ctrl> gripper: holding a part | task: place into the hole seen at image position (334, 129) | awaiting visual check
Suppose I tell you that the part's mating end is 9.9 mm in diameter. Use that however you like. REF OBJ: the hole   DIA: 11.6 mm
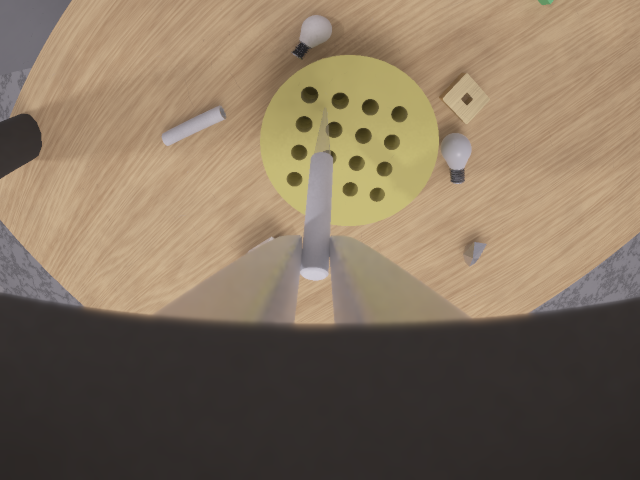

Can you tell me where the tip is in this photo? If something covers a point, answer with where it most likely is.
[325, 108]
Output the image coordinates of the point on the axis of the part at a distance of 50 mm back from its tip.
[321, 162]
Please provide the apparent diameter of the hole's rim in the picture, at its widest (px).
17 px
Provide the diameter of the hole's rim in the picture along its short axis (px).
16 px
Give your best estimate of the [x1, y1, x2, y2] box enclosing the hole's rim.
[325, 121, 342, 138]
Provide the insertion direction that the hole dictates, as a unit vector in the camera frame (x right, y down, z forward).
[0.02, -0.51, 0.86]
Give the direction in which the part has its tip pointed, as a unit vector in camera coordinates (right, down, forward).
[0.05, -0.85, 0.52]
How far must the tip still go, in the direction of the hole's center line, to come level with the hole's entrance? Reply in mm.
Hard to tell when looking along the axis: probably 0 to 13 mm. A look from the side would settle it.
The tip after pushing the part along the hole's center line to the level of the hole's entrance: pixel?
[325, 108]
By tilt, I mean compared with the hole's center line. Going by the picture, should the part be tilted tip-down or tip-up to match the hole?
tip-down
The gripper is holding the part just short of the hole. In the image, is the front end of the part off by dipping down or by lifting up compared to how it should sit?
up
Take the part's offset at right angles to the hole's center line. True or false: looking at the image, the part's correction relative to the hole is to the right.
True
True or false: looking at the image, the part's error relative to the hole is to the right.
False
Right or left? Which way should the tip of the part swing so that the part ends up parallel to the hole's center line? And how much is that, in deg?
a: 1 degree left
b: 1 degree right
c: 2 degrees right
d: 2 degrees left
d
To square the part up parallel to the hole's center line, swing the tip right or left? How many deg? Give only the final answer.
left, 2 degrees
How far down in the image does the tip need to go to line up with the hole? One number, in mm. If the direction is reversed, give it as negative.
15.2
